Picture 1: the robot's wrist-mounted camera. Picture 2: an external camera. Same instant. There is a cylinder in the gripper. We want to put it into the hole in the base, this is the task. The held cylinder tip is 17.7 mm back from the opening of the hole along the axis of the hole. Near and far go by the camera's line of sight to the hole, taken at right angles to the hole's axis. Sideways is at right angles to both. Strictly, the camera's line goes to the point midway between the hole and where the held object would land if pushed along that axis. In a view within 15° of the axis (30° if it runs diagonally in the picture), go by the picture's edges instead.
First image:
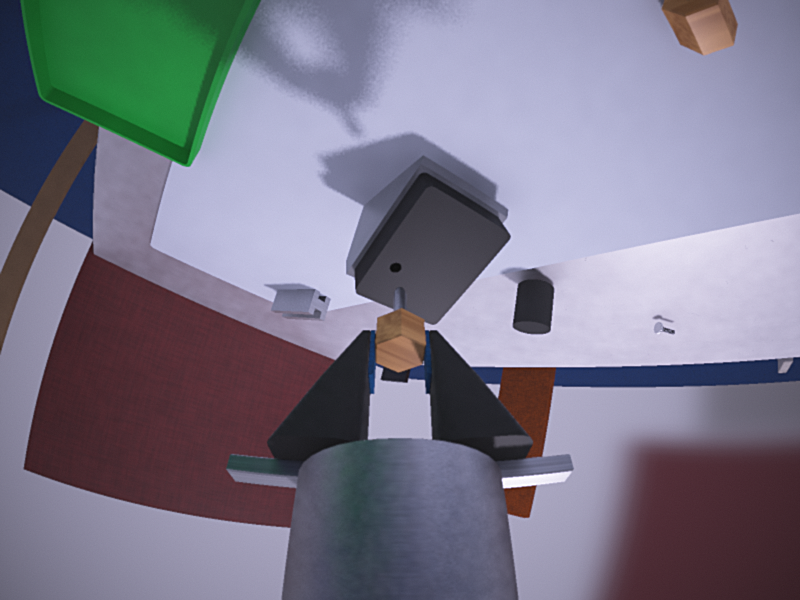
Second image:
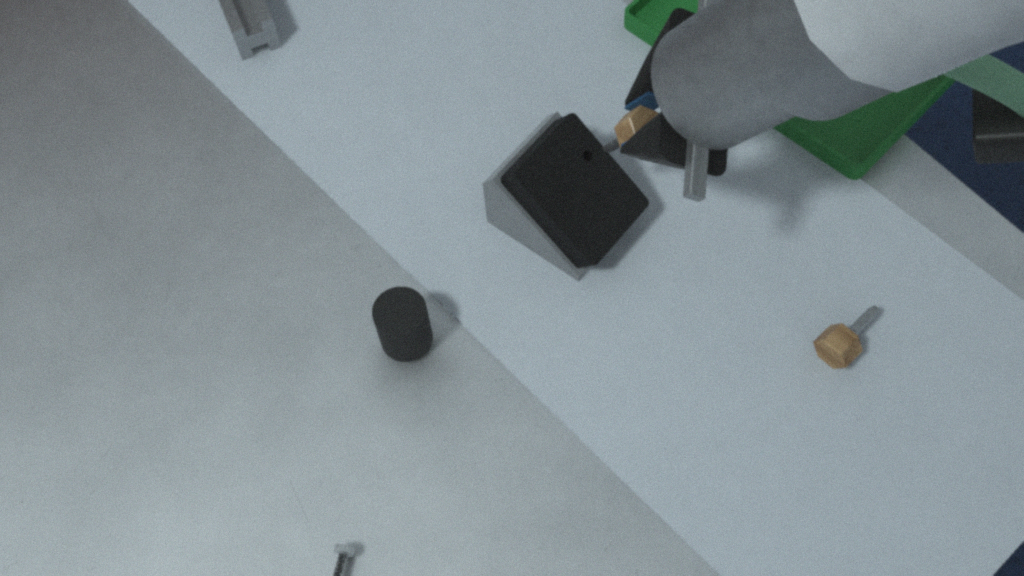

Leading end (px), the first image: [400, 290]
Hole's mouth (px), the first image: [395, 267]
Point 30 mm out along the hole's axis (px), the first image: [404, 309]
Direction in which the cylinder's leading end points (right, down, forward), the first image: [0.00, -0.63, 0.77]
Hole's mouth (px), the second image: [587, 155]
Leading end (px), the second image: [606, 149]
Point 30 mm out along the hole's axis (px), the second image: [617, 144]
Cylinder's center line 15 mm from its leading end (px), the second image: [622, 139]
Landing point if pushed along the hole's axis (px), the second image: [588, 155]
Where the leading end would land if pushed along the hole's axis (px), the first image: [395, 266]
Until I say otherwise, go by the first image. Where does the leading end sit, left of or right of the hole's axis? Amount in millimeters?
0 mm
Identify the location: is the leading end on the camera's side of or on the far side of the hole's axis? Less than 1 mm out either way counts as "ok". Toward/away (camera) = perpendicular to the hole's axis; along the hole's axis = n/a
ok
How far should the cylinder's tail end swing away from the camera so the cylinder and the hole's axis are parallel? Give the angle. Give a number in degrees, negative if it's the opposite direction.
1
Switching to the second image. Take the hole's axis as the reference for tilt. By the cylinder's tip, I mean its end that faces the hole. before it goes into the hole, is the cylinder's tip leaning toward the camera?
yes
